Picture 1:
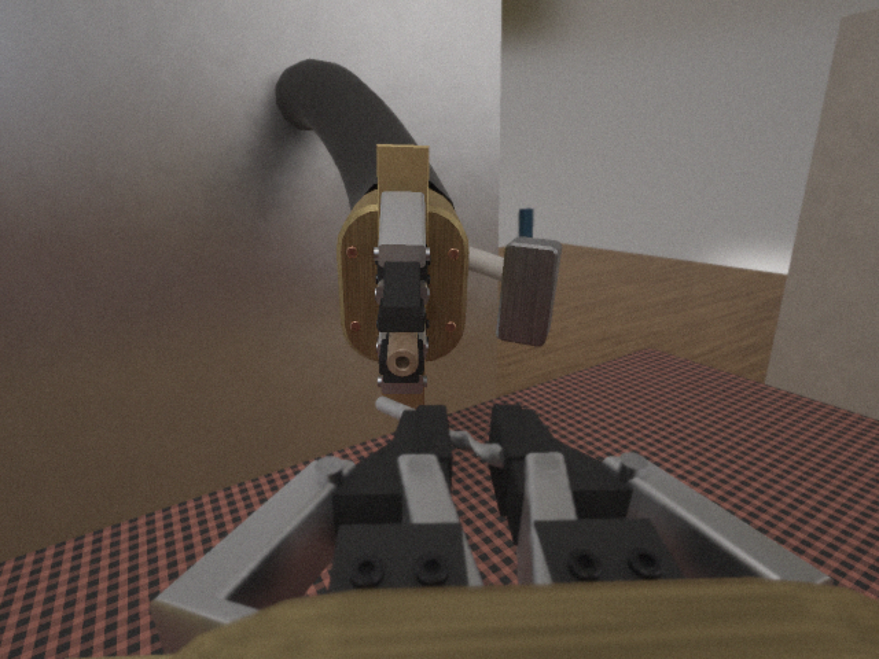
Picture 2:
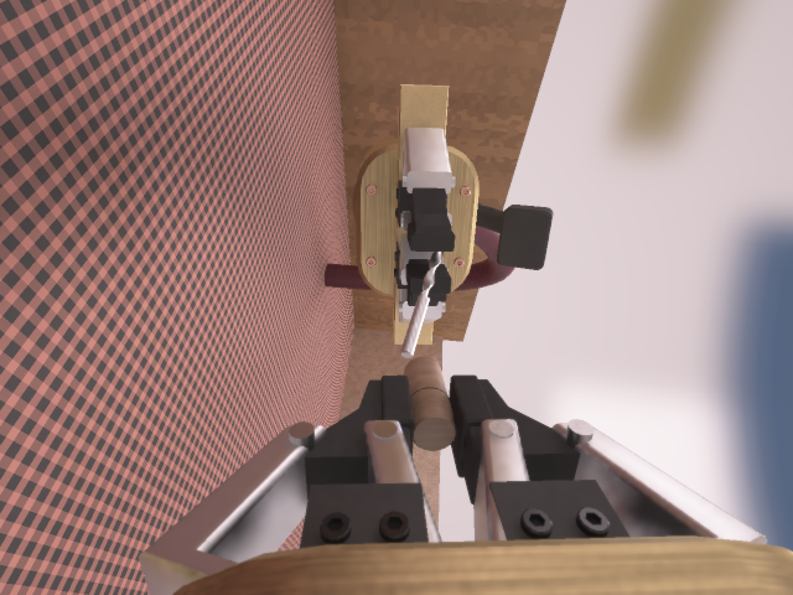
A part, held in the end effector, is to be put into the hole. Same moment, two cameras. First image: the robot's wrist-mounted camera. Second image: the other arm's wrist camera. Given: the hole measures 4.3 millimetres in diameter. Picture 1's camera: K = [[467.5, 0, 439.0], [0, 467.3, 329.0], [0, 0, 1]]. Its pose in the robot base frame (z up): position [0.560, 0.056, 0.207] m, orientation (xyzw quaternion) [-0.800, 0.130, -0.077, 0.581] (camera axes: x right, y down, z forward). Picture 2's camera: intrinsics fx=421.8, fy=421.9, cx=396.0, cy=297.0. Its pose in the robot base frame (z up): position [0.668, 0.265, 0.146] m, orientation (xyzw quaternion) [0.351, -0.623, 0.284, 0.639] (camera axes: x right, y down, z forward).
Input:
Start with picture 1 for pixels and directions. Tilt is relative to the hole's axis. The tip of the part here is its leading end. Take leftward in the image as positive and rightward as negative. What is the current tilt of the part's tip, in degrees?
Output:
27.4°
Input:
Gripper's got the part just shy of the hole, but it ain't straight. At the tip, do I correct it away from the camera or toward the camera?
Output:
Toward
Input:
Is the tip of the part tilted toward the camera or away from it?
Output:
away
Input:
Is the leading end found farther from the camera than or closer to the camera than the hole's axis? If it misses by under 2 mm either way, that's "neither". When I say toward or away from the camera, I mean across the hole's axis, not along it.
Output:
farther
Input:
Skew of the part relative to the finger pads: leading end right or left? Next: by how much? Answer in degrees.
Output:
28.7 deg left
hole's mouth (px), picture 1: (402, 363)
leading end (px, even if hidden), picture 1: (381, 403)
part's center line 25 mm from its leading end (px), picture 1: (428, 424)
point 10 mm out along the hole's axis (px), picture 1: (402, 379)
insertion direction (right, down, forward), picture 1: [-0.06, -0.41, 0.91]
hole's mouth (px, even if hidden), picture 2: (422, 371)
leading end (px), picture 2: (406, 355)
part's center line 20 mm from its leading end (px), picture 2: (421, 305)
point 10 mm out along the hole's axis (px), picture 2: (418, 352)
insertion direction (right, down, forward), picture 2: [0.05, 0.39, -0.92]
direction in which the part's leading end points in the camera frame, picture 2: [-0.27, 0.76, -0.59]
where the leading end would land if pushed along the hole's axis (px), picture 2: (410, 389)
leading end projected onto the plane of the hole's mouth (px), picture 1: (384, 371)
